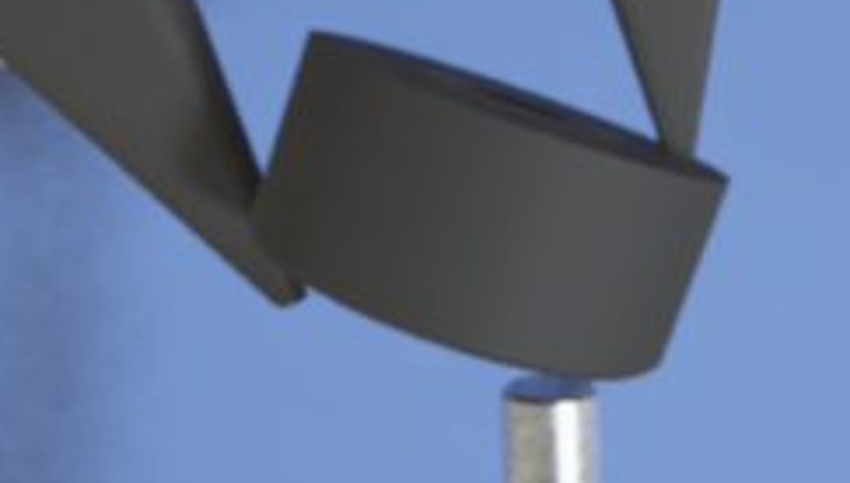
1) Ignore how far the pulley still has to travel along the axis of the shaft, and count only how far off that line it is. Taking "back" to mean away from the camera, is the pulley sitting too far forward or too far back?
too far back
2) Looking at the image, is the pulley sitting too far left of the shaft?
Yes
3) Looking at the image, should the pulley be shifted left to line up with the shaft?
No
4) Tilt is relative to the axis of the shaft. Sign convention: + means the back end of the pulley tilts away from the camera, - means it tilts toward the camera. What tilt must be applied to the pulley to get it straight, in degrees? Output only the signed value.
+2
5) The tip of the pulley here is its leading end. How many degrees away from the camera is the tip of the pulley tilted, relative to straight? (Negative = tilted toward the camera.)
2°
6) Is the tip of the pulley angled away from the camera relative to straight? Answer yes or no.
yes
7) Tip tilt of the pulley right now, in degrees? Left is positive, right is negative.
+21°
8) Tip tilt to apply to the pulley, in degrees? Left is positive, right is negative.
-21°
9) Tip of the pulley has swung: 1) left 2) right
1
